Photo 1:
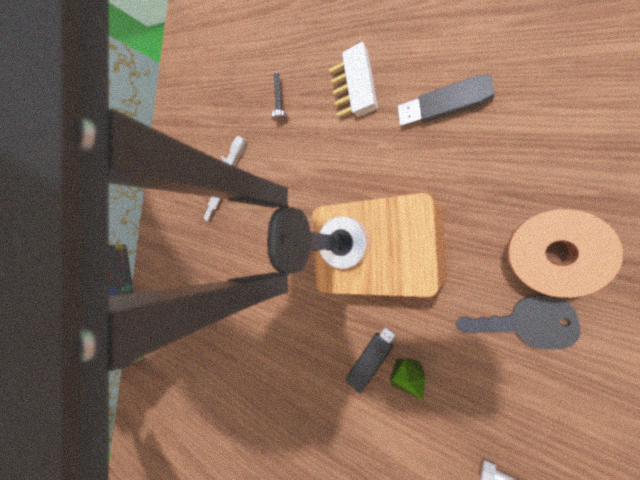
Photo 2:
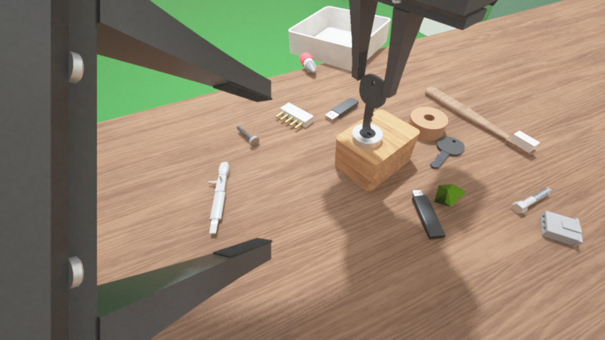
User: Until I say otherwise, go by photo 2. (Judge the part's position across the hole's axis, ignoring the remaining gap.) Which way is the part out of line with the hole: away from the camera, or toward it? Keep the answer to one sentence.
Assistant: It is out of line toward the camera.
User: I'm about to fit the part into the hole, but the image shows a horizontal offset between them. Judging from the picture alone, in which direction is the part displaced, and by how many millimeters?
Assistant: Left, 1.4 mm.
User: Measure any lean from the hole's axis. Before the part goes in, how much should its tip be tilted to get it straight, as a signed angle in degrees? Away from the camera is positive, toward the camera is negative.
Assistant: +3°
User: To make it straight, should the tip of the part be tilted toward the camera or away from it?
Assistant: The tip should be tilted 3° away from the camera.
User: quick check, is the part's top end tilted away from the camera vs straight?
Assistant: yes
